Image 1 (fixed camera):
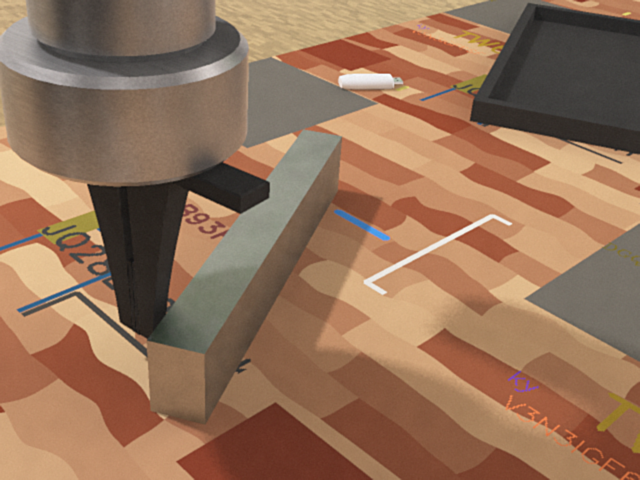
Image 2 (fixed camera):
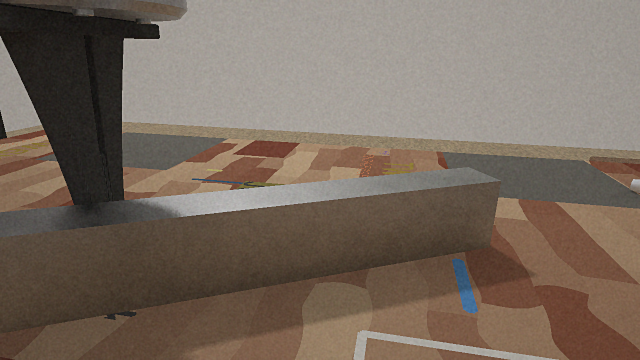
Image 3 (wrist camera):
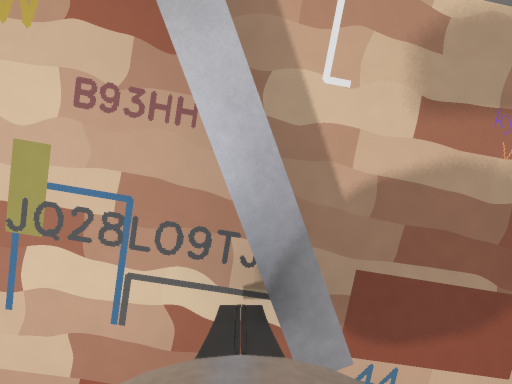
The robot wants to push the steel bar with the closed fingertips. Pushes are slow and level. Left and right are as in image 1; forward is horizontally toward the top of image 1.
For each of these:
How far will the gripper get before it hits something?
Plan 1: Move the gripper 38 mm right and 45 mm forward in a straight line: About 7 mm
